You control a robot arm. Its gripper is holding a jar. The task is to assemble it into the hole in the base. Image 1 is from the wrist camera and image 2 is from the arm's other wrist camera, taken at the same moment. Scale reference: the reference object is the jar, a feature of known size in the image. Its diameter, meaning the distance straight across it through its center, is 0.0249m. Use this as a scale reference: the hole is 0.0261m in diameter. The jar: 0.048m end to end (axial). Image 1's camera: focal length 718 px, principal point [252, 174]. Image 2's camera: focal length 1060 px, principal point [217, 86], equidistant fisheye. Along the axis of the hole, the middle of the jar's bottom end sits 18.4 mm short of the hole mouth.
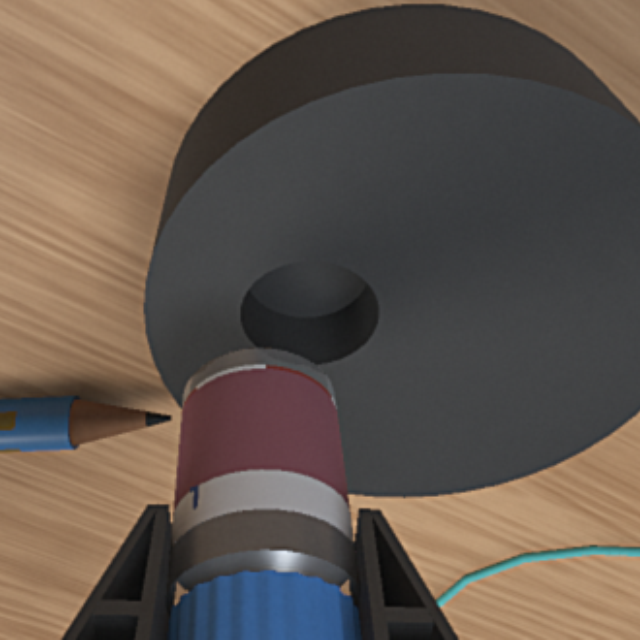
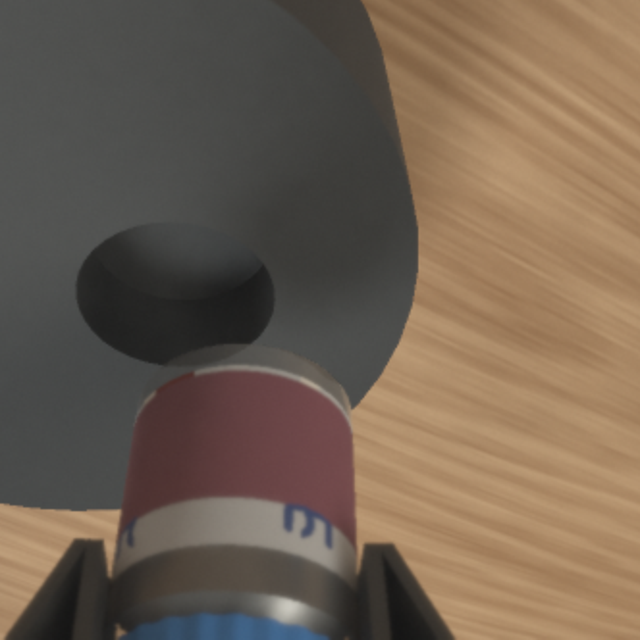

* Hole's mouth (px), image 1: [309, 315]
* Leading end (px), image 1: [258, 392]
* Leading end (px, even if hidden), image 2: [245, 406]
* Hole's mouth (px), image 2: [174, 298]
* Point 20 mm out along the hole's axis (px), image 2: [165, 414]
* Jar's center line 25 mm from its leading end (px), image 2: [234, 583]
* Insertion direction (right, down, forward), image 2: [0.02, -0.53, 0.85]
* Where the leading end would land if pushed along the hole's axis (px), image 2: [245, 299]
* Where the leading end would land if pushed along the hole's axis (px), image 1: [260, 315]

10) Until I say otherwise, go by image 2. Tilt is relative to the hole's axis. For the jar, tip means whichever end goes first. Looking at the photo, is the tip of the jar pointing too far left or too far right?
It's pointing too far right.

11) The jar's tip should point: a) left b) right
a
